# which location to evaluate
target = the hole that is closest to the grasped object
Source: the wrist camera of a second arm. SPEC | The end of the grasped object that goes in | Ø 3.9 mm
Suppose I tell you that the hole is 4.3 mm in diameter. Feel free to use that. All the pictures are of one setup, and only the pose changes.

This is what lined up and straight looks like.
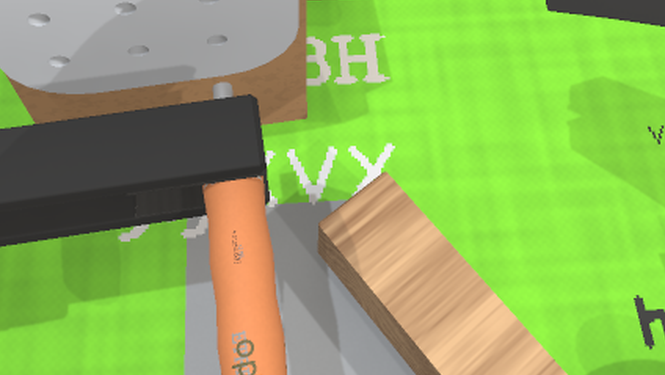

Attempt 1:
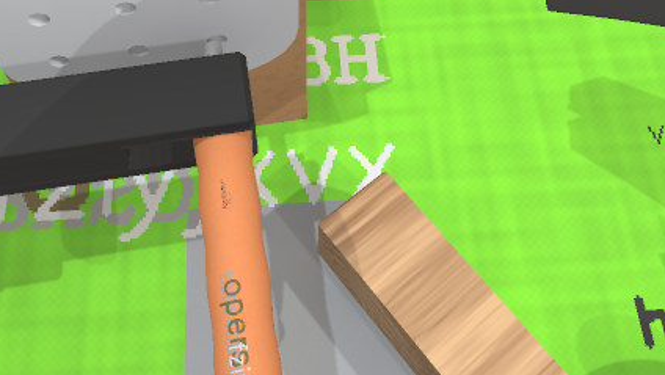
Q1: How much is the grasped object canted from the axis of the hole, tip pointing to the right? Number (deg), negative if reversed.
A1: 0

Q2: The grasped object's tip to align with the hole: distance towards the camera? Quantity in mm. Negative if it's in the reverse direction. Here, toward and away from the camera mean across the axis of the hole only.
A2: +1.1

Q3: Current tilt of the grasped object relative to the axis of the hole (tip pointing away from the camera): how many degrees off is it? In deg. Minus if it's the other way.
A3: 0

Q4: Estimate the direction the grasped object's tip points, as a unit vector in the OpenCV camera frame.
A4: [-0.16, -0.83, 0.54]

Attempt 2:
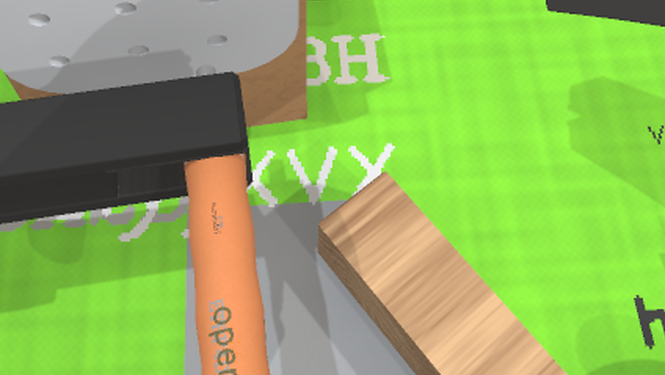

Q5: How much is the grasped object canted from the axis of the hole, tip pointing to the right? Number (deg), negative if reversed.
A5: 0

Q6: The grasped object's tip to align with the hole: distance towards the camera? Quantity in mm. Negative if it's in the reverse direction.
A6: -1.2

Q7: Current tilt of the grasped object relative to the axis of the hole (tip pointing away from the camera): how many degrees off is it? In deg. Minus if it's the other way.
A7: +5

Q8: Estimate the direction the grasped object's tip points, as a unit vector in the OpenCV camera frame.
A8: [-0.16, -0.77, 0.61]

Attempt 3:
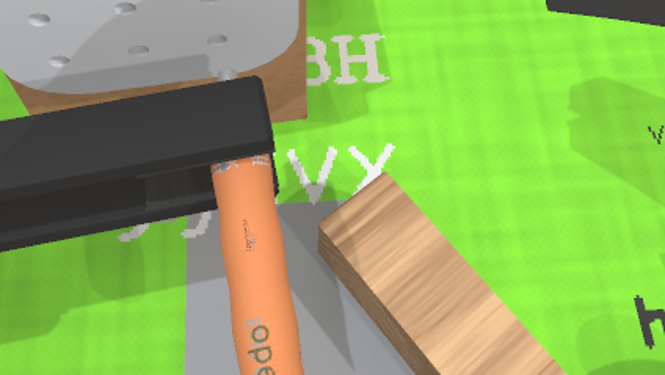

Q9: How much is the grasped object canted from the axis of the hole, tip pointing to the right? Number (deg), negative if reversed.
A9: -2

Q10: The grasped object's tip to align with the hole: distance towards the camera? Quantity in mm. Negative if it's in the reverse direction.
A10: -0.6

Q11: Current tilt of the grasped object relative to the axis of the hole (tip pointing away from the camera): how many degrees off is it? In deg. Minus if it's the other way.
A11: -4

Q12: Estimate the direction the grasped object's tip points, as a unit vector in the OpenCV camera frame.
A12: [-0.19, -0.86, 0.48]
